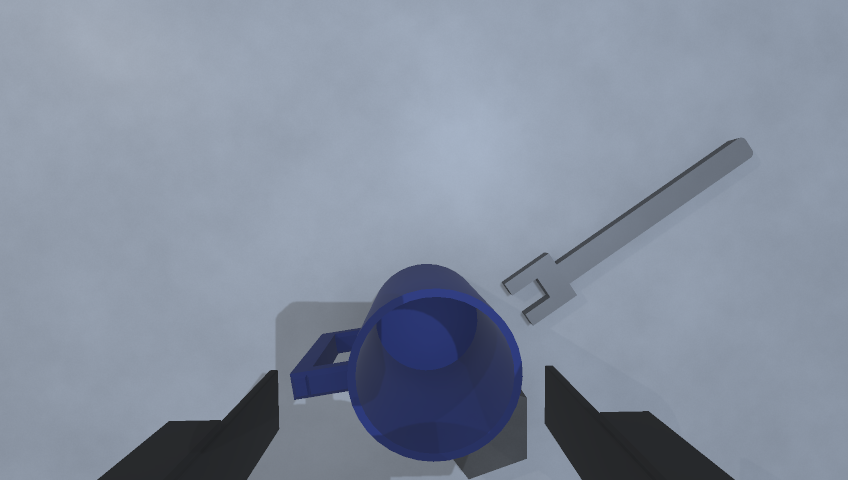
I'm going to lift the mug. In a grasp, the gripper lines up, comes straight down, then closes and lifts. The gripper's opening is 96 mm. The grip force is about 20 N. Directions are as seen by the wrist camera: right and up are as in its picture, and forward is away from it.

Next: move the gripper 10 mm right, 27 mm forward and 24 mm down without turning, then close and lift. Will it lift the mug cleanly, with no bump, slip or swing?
Yes
